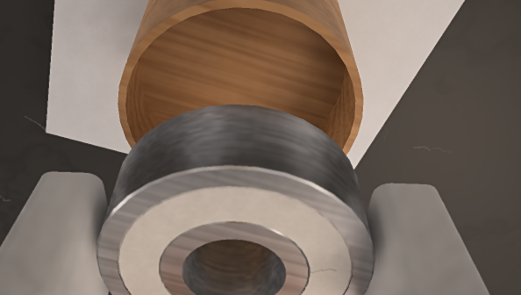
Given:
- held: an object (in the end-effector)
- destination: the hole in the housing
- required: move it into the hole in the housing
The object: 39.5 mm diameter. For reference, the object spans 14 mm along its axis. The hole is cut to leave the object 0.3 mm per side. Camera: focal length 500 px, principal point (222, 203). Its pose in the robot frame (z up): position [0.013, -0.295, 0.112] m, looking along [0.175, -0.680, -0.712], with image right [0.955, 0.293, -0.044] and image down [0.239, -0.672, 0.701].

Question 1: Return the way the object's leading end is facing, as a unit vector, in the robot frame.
[0.01, -0.03, -1.00]

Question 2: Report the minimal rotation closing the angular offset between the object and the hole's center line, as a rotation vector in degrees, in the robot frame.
[2, 1, 0]

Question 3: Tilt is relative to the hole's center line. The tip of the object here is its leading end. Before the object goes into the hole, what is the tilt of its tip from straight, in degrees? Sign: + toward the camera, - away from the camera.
-2°

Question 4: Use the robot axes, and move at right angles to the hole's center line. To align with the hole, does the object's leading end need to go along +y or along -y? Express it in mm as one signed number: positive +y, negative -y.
+6.5

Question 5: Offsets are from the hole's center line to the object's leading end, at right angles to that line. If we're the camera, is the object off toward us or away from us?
away from us

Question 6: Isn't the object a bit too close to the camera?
No

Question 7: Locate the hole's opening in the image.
(239, 119)

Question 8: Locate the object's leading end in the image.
(236, 209)

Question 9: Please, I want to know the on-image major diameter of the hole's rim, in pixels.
229

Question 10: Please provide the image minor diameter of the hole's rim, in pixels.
192

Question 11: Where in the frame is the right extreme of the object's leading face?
(357, 213)

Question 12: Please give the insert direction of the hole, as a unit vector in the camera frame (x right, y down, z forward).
[0.04, -0.70, 0.71]

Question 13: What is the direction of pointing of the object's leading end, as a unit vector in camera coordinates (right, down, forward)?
[0.05, -0.68, 0.73]

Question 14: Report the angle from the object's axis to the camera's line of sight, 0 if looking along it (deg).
43

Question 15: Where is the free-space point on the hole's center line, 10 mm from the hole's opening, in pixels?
(237, 155)

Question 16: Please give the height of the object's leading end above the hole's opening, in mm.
15.5

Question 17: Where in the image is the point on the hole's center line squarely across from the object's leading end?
(237, 177)

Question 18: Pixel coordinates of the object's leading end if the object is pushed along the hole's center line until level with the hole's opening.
(238, 150)
